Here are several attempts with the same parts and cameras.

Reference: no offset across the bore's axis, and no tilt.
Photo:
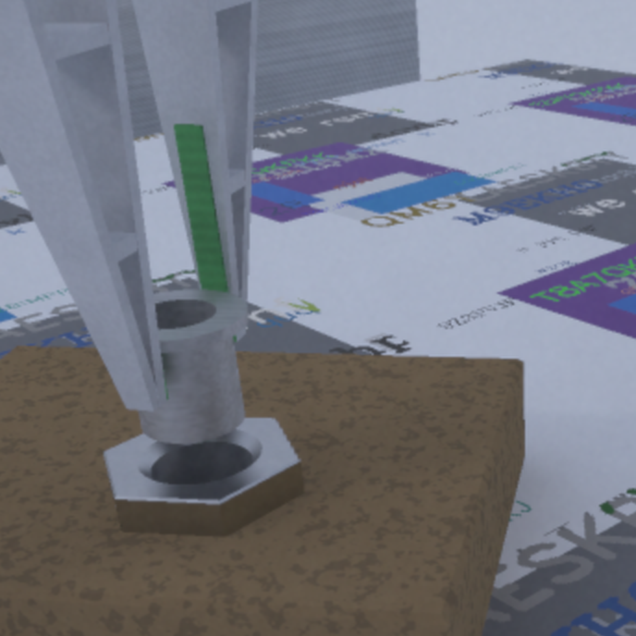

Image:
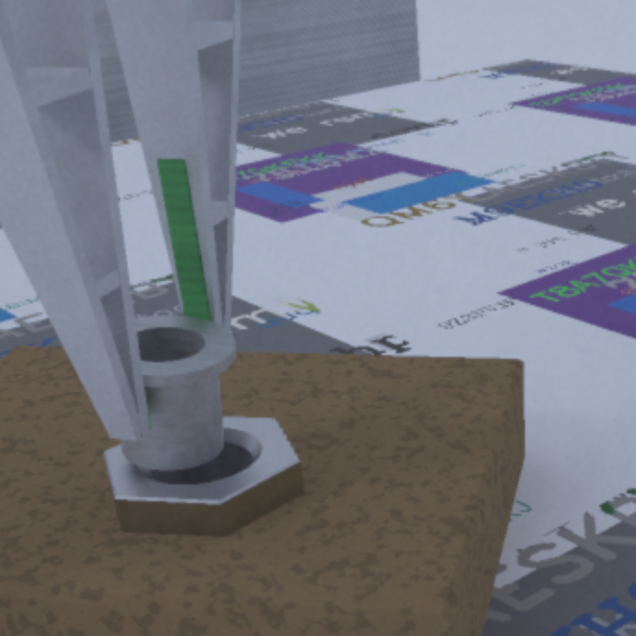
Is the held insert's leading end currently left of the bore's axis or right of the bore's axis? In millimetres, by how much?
4.3 mm left
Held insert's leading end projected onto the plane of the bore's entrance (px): [174, 451]
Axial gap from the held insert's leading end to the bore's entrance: 1.4 mm

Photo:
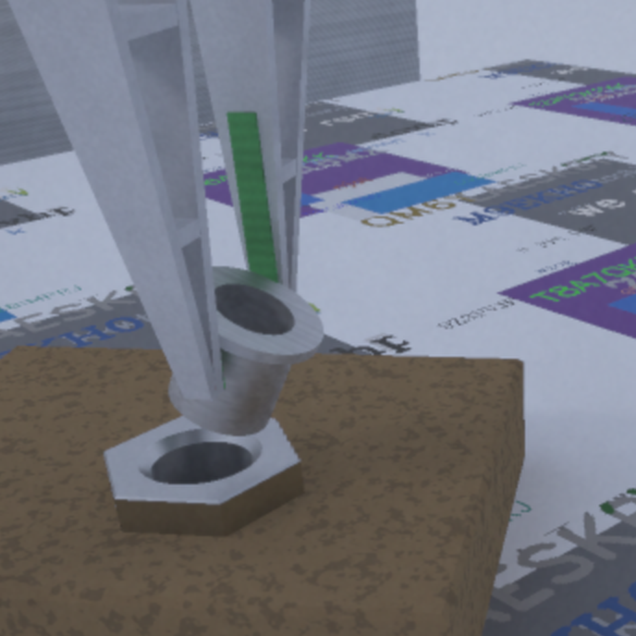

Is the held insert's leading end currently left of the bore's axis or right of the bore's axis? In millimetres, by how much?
4.9 mm right
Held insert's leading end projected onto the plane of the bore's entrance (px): [228, 456]
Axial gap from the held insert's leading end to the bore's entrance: 10.5 mm

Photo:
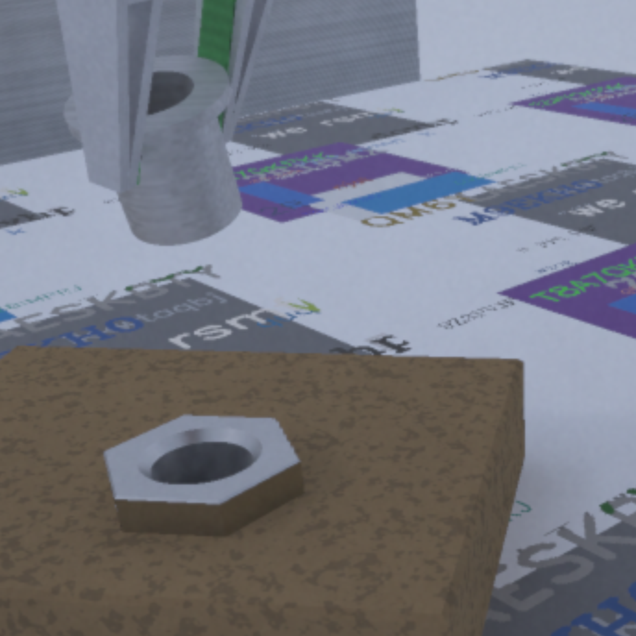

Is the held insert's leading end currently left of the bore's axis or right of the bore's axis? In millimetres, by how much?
4.6 mm right
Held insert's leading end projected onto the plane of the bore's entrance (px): [227, 457]
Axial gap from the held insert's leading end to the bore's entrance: 43.3 mm

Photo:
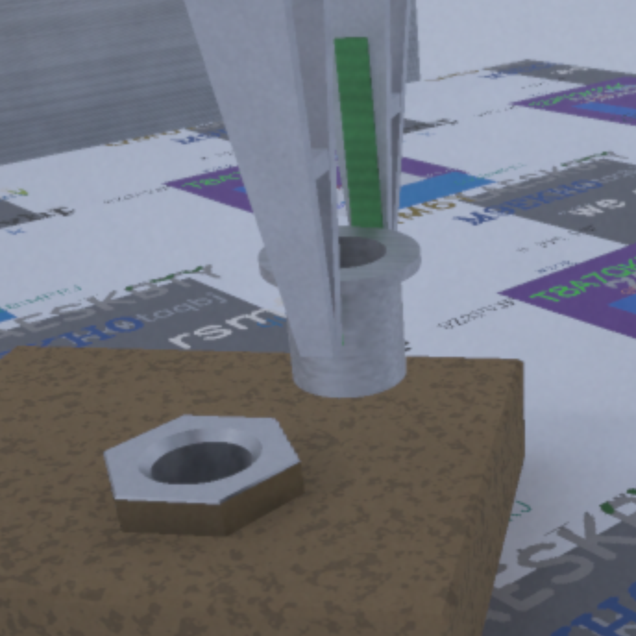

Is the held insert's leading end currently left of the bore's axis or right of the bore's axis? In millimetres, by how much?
26.5 mm right
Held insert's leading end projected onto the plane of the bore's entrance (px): [361, 487]
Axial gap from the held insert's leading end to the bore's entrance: 20.8 mm

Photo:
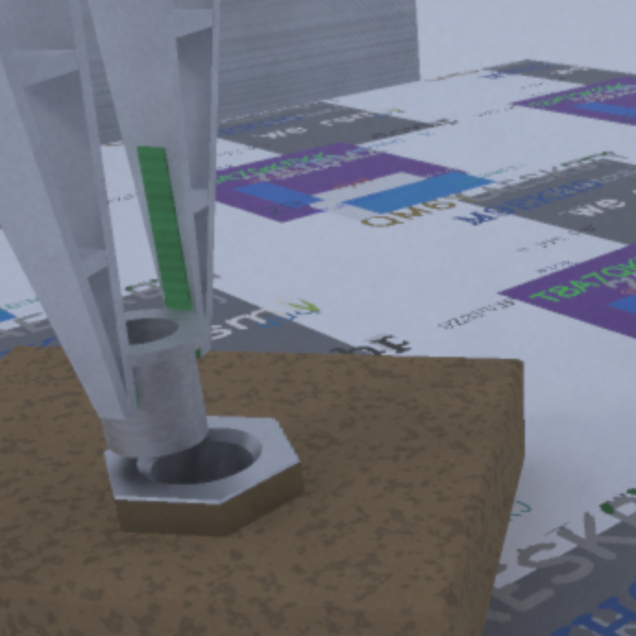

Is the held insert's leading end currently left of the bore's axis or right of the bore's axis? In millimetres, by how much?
6.6 mm left
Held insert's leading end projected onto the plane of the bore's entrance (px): [161, 450]
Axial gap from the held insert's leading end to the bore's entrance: 2.9 mm

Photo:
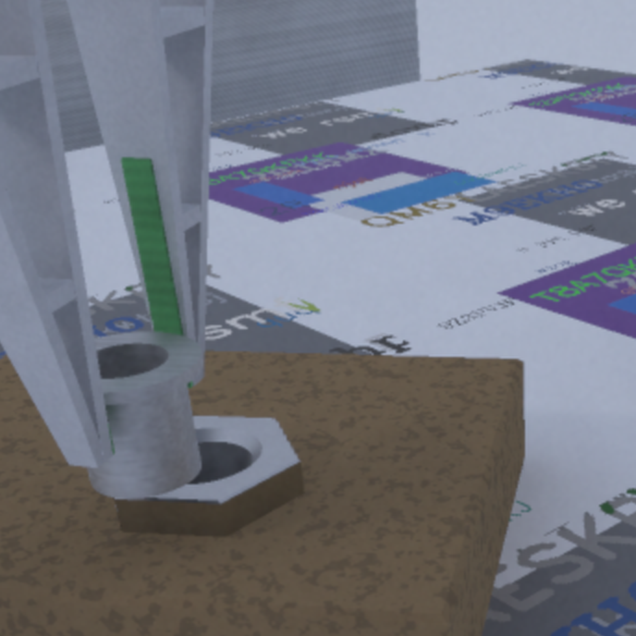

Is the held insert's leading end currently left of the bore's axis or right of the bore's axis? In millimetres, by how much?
9.3 mm left
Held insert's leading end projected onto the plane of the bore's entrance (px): [152, 500]
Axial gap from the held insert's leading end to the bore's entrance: 5.5 mm

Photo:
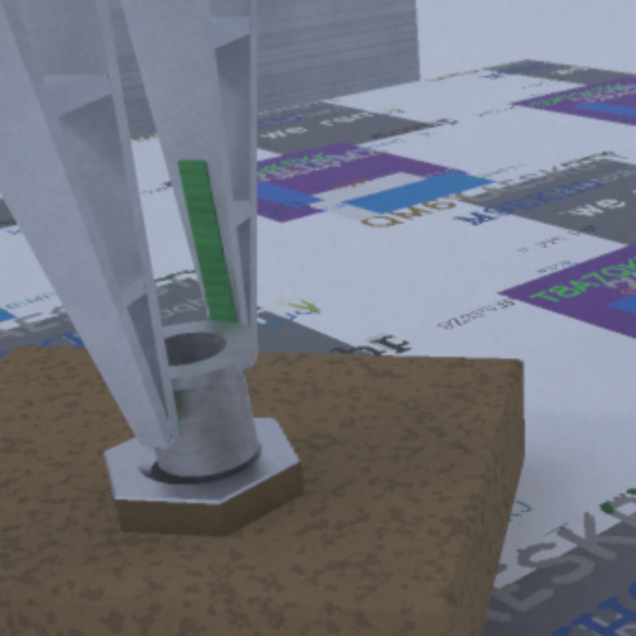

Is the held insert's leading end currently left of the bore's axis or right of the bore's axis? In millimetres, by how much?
1.5 mm right
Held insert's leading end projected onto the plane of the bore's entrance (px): [209, 457]
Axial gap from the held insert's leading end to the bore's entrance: 1.2 mm
